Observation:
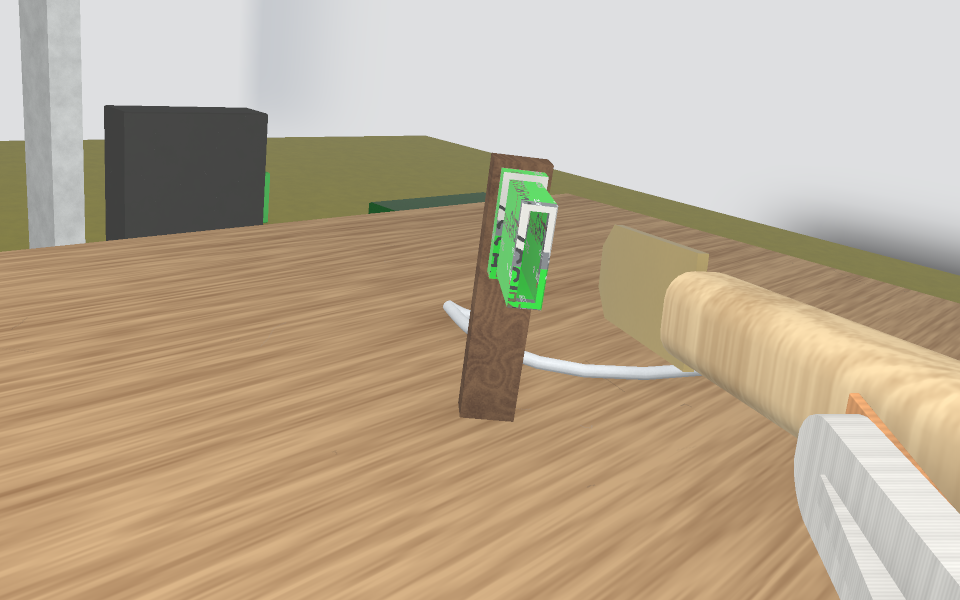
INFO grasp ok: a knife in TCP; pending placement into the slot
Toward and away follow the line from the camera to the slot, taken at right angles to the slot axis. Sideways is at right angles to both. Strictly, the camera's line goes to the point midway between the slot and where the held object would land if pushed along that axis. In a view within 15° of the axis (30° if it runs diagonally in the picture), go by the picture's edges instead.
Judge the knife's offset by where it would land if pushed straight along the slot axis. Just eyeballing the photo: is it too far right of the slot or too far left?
It's too far right.
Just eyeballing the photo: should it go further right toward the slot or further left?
It should go further left.
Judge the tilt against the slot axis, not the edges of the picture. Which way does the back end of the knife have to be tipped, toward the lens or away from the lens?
Away from the lens
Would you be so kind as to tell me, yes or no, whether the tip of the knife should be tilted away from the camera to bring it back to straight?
No
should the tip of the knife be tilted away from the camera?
no
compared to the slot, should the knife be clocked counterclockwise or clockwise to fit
clockwise
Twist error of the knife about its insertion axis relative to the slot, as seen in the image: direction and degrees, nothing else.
counterclockwise 2°
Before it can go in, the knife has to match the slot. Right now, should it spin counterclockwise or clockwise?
clockwise
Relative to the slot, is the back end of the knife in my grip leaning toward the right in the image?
Yes
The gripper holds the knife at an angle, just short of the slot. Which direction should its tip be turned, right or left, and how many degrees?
Right, 9 degrees
